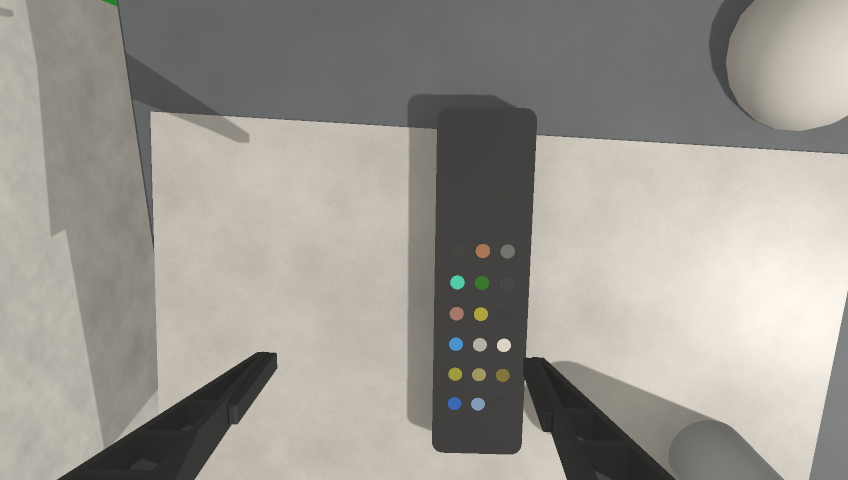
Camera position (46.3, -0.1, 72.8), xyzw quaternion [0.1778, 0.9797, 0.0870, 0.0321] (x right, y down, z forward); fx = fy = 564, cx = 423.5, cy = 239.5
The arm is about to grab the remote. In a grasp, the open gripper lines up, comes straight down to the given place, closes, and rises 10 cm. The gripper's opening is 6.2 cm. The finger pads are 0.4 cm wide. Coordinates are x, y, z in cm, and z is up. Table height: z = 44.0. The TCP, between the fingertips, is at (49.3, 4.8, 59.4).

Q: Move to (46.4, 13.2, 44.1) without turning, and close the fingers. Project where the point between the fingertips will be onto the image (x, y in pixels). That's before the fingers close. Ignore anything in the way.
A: (526, 370)

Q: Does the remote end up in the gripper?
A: No

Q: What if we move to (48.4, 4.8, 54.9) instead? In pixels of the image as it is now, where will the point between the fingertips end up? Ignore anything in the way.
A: (434, 298)

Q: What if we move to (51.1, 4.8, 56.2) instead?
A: (353, 340)
